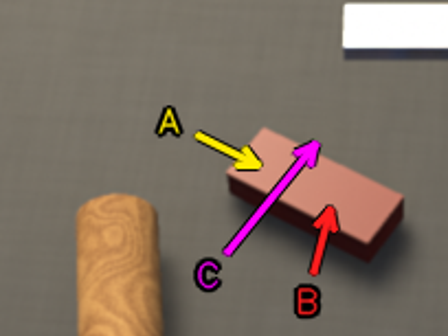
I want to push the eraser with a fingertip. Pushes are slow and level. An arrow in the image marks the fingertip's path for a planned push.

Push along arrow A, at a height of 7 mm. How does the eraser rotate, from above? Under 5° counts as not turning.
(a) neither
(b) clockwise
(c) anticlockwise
a

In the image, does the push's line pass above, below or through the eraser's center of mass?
Through it

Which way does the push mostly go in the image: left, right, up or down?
right

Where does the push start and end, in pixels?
From (198, 135) to (257, 164)
